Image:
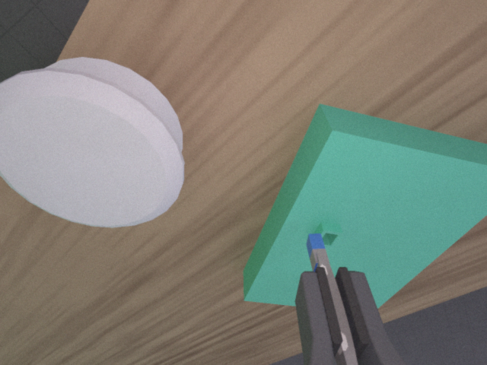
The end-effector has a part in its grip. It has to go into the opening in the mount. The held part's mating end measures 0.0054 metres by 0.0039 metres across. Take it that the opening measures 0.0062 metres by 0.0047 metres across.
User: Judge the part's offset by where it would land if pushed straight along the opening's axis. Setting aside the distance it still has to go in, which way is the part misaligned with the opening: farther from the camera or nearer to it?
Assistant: Nearer
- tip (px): (313, 238)
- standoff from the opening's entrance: 5 mm
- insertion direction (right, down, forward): [-0.02, -0.65, 0.76]
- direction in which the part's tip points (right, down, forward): [-0.05, -0.68, 0.73]
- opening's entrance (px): (328, 239)
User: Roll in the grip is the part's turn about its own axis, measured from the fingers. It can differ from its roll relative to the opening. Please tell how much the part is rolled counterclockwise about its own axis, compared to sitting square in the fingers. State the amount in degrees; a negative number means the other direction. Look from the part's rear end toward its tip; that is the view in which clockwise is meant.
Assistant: 0
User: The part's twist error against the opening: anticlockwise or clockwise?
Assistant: The twist error is anticlockwise.
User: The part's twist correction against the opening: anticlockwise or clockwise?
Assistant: The twist correction is clockwise.
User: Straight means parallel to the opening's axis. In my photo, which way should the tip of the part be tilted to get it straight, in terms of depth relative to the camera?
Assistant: Away from the camera
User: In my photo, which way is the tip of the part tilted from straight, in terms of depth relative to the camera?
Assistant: Toward the camera
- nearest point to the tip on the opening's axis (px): (331, 252)
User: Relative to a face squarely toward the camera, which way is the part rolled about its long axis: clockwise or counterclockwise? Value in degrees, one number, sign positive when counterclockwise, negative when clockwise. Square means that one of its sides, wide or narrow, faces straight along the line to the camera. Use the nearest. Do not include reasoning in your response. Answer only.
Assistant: -18
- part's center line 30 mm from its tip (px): (340, 339)
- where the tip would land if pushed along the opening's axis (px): (309, 225)
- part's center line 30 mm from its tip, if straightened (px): (338, 337)
